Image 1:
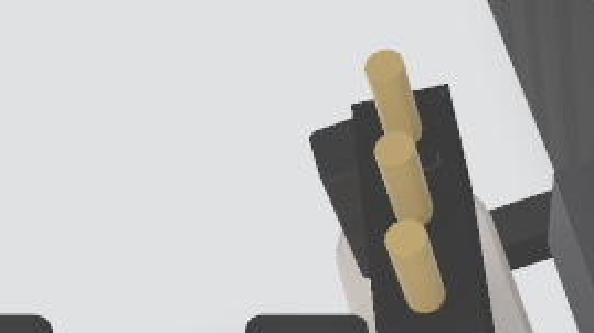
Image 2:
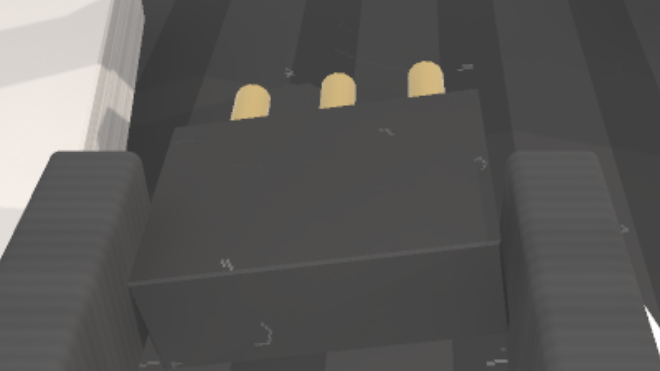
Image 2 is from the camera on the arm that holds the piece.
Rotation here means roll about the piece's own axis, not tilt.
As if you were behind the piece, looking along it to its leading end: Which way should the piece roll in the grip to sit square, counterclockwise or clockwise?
Clockwise

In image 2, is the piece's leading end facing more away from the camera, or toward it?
Away
